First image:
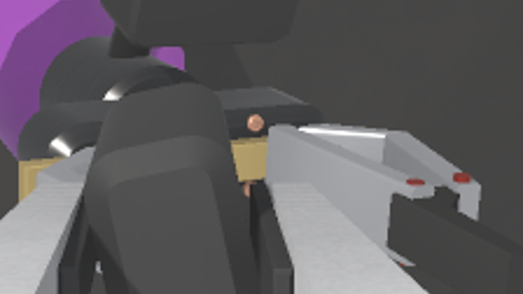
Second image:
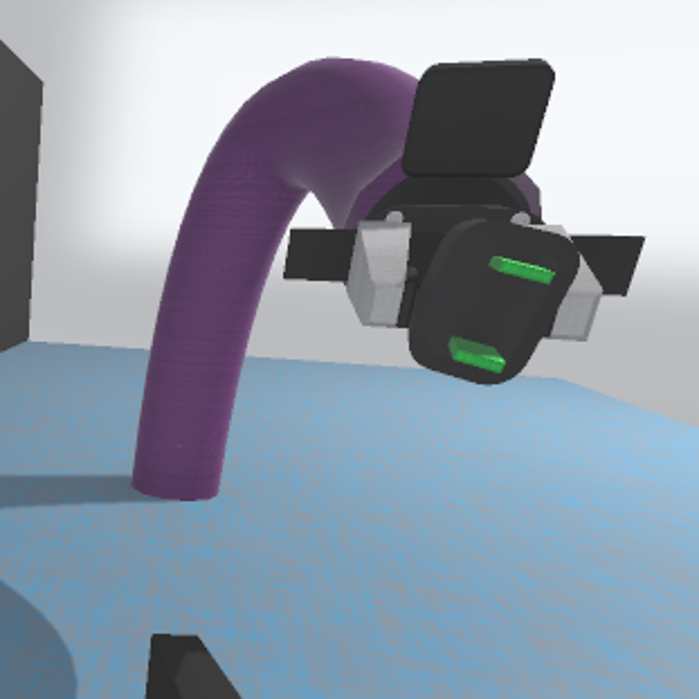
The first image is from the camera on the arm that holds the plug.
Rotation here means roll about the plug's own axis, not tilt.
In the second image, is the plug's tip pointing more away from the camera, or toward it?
toward

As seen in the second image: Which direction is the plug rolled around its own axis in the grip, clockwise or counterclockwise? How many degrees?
clockwise, 12.6°
